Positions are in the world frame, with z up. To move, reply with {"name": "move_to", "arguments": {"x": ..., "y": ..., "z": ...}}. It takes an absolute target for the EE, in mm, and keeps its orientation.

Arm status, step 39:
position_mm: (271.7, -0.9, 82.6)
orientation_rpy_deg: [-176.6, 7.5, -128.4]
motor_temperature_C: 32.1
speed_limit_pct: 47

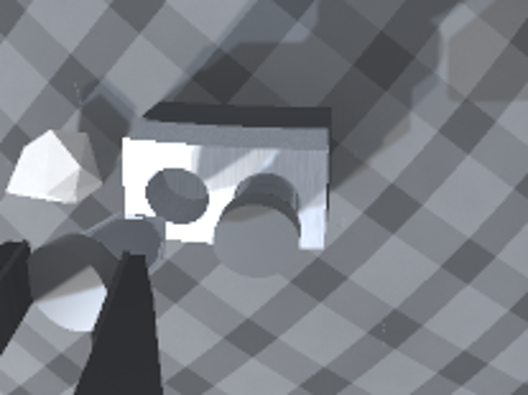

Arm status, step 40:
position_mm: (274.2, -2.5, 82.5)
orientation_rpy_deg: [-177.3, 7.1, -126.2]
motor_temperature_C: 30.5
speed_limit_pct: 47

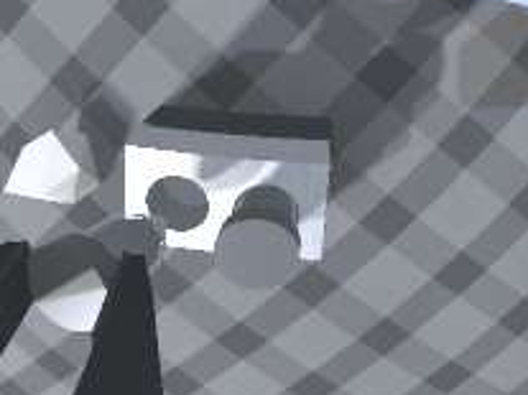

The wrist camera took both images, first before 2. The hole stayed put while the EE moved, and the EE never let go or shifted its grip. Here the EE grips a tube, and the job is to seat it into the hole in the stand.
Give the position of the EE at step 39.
(271.7, -0.9, 82.6)

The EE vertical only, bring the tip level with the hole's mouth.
{"name": "move_to", "arguments": {"x": 274.2, "y": -2.5, "z": 69.7}}
